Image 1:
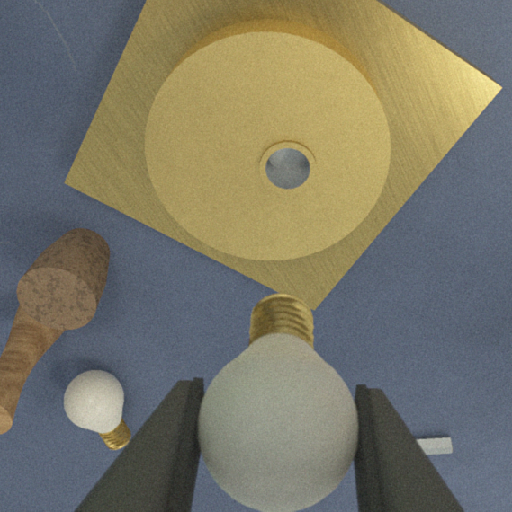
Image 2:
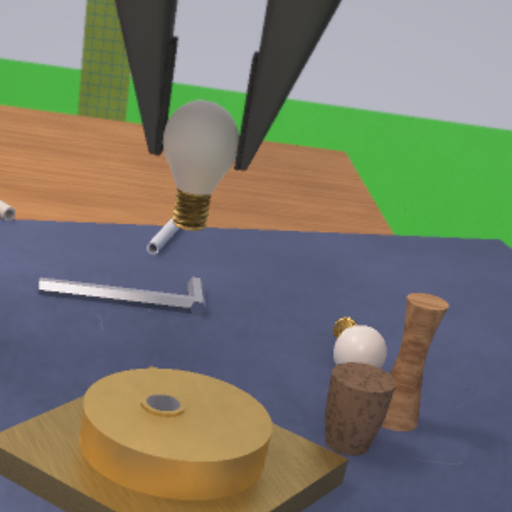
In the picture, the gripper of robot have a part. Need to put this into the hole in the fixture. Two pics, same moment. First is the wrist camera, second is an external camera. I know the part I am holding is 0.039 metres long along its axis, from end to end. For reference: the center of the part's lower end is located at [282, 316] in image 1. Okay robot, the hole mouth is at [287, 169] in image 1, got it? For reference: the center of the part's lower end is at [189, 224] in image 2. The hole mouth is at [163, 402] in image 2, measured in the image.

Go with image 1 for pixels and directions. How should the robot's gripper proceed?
It's lined up and straight, so guide it straight in.
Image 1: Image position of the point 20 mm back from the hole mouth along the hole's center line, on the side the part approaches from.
[286, 201]
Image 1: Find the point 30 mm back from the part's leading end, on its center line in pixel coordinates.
[277, 444]
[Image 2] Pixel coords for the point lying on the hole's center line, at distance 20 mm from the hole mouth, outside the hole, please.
[170, 353]
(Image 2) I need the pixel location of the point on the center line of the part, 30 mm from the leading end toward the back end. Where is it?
[202, 131]
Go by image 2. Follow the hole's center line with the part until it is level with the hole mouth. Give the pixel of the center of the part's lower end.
[163, 402]
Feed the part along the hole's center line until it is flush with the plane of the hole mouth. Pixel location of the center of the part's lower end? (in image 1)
[287, 169]
